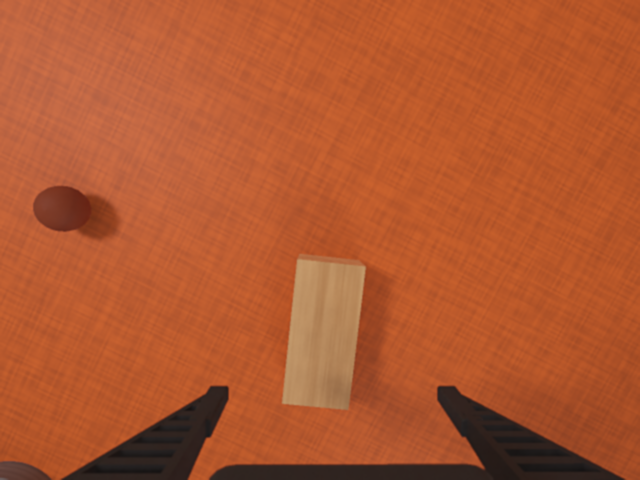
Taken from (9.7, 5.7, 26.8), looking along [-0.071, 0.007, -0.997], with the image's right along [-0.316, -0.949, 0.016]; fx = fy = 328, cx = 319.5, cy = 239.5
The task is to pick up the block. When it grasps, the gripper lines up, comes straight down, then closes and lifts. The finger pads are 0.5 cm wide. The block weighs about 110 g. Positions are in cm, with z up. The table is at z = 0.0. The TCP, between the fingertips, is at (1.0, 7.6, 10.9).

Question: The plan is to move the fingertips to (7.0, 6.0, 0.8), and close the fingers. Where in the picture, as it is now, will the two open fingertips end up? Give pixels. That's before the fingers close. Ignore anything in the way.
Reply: (257, 250) and (387, 251)

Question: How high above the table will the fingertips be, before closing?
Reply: 0.8 cm

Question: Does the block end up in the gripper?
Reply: No

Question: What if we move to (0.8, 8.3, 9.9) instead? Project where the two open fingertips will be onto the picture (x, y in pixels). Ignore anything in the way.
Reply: (222, 389) and (417, 389)

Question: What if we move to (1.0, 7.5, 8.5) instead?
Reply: (242, 369) and (423, 370)
